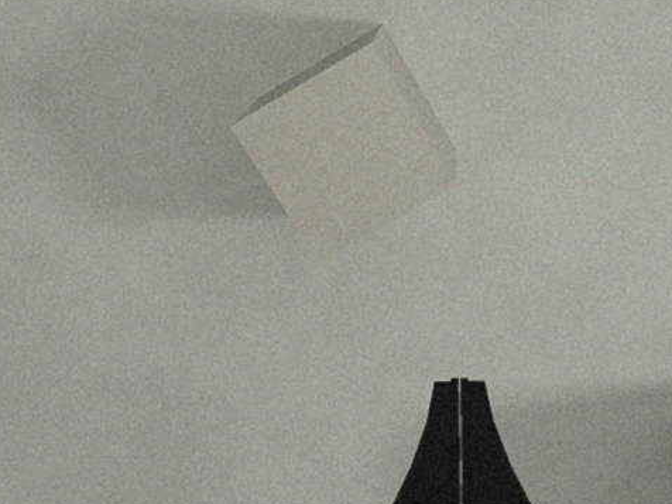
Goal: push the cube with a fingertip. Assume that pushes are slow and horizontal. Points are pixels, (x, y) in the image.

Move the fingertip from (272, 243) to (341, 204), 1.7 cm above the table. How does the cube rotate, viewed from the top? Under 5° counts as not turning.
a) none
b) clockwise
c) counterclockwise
c
